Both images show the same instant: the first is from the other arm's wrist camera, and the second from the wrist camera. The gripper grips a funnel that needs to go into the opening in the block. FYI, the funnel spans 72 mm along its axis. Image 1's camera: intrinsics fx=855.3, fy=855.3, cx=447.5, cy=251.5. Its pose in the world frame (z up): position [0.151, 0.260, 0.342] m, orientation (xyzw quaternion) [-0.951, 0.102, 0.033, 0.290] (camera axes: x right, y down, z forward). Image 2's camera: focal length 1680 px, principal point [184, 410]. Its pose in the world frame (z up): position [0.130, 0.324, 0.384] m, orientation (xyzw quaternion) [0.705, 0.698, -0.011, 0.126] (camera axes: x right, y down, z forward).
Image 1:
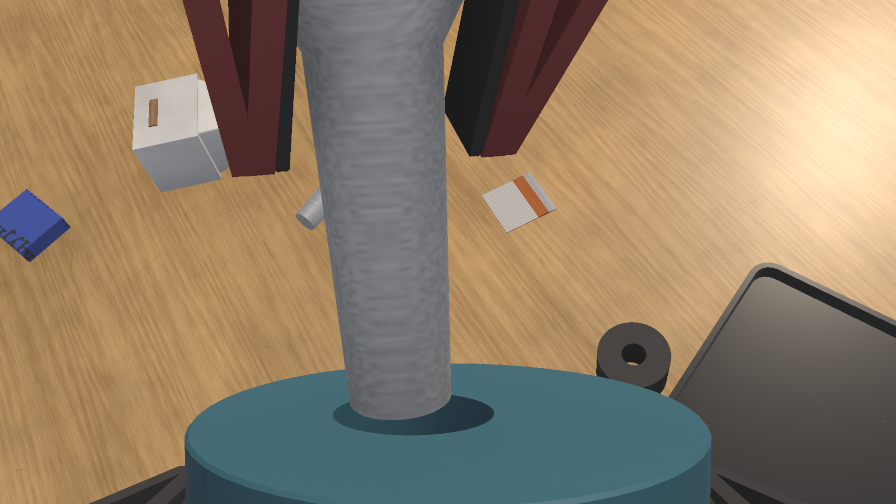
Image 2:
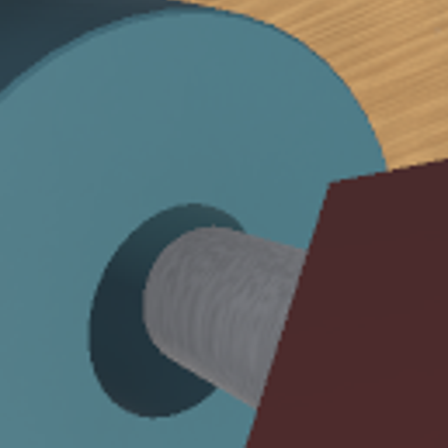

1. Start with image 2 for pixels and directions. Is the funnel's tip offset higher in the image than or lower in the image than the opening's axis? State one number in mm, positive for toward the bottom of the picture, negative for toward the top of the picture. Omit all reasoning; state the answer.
-2.0
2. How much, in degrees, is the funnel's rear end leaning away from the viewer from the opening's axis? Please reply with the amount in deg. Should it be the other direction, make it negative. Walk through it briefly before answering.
If it were straight, the funnel would be seen about 45° from end-on
It's seen about 33° from end-on
Its rear end leans 45 - 33 = 12° toward the viewer, so its tip points away from the viewer
=> -12
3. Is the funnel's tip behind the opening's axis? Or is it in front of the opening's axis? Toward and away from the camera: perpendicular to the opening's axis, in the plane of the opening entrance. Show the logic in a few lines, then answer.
Image 2: tip at [206, 297], opening at [177, 312]
Image 1: tip at [400, 396], opening at [413, 412]
Let g be the gap along the axis, d the offset away from image 2's camera, and s the offset downward in image 2
s ≈ -2.0 mm
In image 2 it looks 1.6 mm out along the axis: 0.69 g + 0.72 d + 0.01 s = 1.6
In image 1 it looks 1.7 mm out along the axis: 0.97 g + 0.24 d - 0.1 s = 1.7
Solving: g = 1.3 mm, d = 1.0 mm
=> behind
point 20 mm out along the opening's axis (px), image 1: [413, 227]
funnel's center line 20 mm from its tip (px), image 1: [386, 220]
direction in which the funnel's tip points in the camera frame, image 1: [0.06, 0.96, 0.27]
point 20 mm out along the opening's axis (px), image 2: [362, 390]
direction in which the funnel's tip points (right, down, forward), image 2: [-0.49, -0.27, 0.83]
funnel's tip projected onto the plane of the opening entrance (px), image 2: [195, 292]
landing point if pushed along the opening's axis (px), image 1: [400, 408]
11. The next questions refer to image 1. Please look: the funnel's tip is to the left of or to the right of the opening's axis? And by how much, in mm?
1.4 mm left
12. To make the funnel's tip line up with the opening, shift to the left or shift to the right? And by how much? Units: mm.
1.4 mm right
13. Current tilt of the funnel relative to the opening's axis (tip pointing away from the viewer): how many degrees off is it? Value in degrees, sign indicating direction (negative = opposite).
11
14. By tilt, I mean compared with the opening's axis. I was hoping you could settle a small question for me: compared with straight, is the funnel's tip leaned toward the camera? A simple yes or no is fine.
No
